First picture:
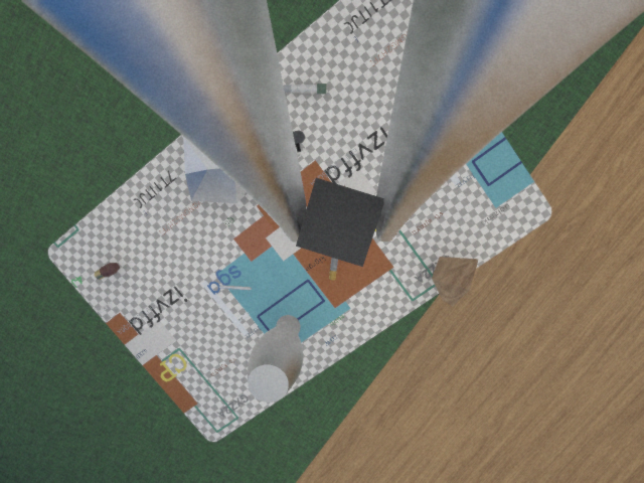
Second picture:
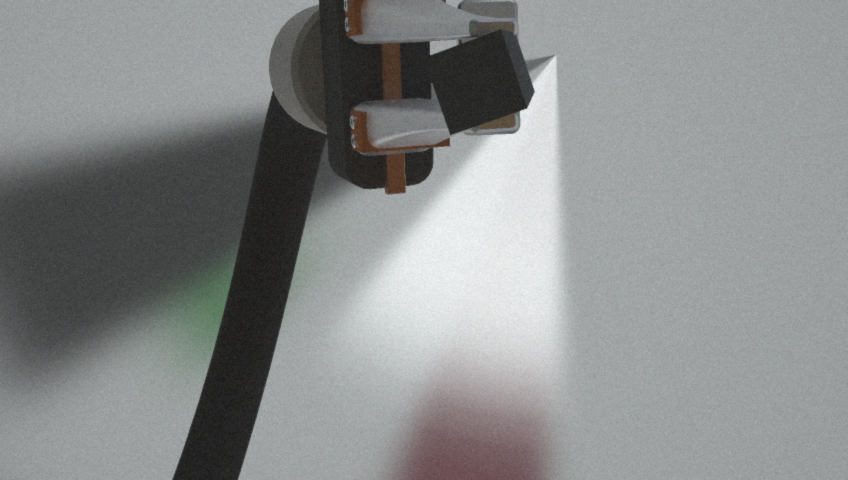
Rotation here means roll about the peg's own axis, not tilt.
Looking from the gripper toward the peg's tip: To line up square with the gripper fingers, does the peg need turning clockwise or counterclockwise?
Counterclockwise
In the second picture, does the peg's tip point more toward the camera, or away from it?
Toward
